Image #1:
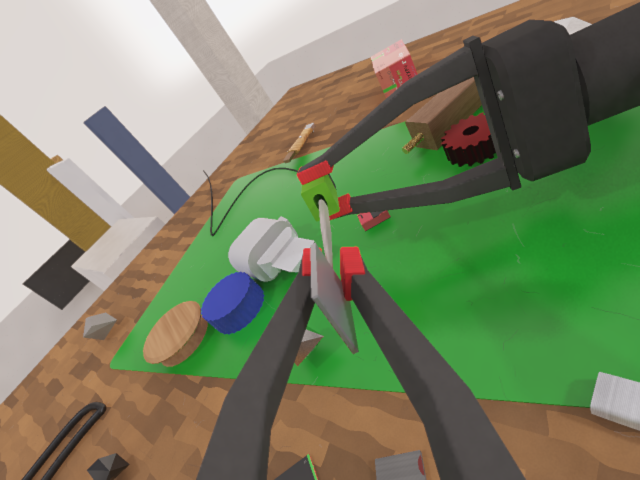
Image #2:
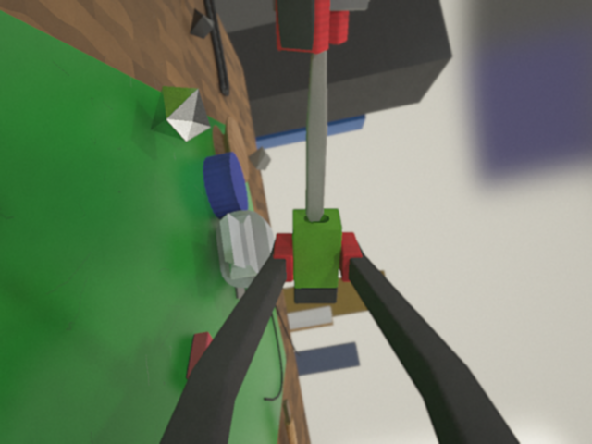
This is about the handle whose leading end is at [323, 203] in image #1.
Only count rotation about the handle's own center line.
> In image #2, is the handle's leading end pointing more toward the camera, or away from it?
away

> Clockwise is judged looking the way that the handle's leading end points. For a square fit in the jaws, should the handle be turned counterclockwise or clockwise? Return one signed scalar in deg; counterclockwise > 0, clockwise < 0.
-29.7
